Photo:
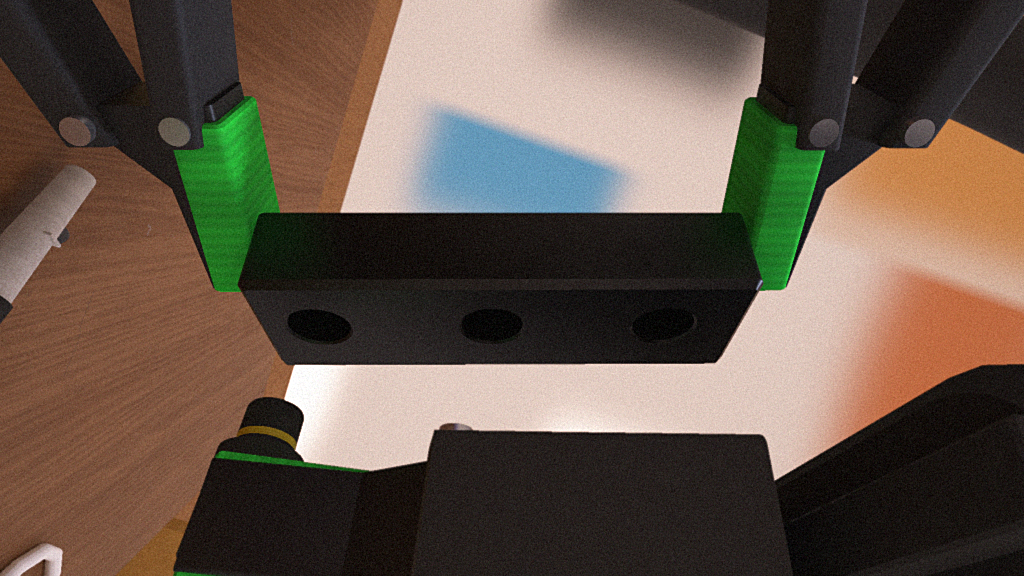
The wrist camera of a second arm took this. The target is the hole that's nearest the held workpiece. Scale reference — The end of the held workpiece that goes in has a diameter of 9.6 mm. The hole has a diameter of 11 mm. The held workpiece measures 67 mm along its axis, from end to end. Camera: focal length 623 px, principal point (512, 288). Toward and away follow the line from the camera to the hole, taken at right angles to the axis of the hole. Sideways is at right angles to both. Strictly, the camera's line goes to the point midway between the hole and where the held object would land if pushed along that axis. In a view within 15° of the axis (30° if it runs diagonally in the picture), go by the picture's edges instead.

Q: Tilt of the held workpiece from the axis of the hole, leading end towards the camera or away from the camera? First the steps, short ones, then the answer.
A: If it were straight, the held workpiece would be seen about 67° from end-on
It's seen about 62° from end-on
Its back end leans 67 - 62 = 5° towards the camera, so its leading end points away from the camera
Answer: Away

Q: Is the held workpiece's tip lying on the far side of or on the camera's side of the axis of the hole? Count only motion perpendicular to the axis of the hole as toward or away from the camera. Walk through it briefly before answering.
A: Leading end at (276, 411), hole at (319, 327)
Gap along the axis ≈ 13.6 mm
Pushed straight in, it lands at (292, 343)
Its miss has a component of 19.6 px away from the camera
Scale that way ≈ 2.77 px/mm
Offset = 19.6 / 2.77 = 7.1 mm
Answer: Far side

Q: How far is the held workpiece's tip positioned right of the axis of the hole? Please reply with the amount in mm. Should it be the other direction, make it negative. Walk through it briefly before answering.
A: Leading end at (276, 411), hole at (319, 327)
Gap along the axis ≈ 13.6 mm
Pushed straight in, it lands at (292, 343)
Its miss has a component of 22.9 px left
Scale that way ≈ 5.77 px/mm
Offset = 22.9 / 5.77 = 4.0 mm
Answer: -4.0

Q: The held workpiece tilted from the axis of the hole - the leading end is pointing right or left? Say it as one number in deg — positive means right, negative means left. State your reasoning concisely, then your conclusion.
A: Leading end at (276, 411)
10 mm back along its center line: (258, 465)
If it were straight, that would be at (264, 468)
The difference has a component of 5.7 px left
At about 6.53 px/mm, that's 5.7 / 6.53 = 0.9 mm
Its back end leans asin(0.9 / 10) = 5° that way, so its leading end points right
Answer: 5
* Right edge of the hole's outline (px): (350, 333)
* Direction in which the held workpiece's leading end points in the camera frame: [0.04, -0.74, 0.67]
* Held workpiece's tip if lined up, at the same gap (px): (305, 397)
